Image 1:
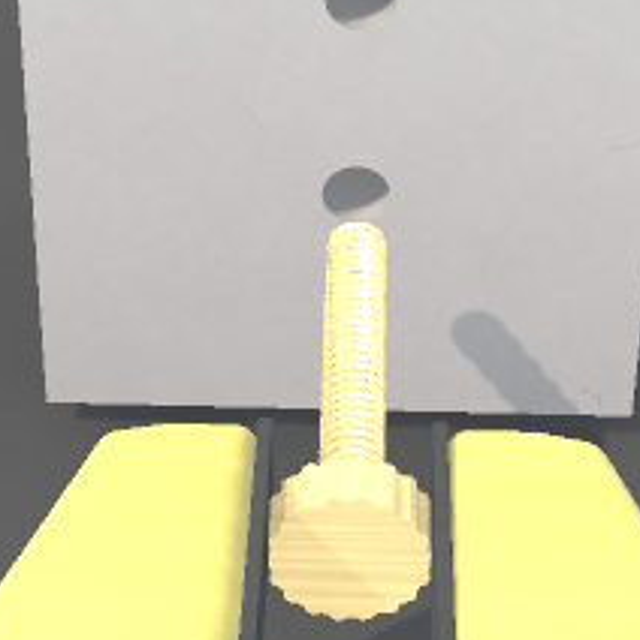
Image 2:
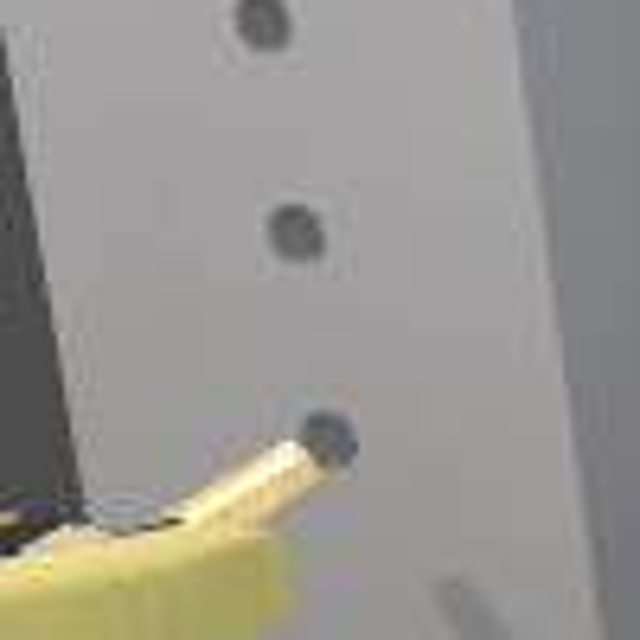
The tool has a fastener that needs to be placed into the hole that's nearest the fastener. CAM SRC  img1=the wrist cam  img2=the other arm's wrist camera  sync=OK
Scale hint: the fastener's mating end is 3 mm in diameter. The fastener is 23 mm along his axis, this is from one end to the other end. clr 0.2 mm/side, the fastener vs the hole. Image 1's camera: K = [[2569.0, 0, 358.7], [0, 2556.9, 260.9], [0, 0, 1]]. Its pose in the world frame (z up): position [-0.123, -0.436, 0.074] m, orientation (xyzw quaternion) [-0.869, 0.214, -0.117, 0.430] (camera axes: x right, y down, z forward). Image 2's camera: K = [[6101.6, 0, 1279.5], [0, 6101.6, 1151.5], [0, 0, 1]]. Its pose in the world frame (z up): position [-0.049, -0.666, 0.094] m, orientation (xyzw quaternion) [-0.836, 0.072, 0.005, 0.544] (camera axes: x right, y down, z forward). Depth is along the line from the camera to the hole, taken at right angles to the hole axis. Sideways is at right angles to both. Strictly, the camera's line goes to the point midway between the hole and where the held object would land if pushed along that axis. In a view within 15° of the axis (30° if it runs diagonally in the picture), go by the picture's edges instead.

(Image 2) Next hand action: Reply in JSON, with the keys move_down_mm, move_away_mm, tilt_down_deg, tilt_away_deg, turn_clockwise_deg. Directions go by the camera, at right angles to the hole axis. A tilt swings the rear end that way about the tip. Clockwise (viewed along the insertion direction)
{"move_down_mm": -0.2, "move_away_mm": 0.0, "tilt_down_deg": 0, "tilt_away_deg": 0, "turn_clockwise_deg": 0}
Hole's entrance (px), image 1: (356, 194)
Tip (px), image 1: (357, 243)
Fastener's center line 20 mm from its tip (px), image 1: (350, 517)
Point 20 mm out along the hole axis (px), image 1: (349, 454)
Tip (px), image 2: (293, 467)
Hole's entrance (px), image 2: (329, 441)
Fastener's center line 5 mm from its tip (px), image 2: (245, 497)
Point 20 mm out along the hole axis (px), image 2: (132, 562)
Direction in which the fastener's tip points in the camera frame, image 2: [0.38, -0.41, 0.83]
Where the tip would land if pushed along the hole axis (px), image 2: (331, 443)
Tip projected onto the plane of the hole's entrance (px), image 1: (358, 196)
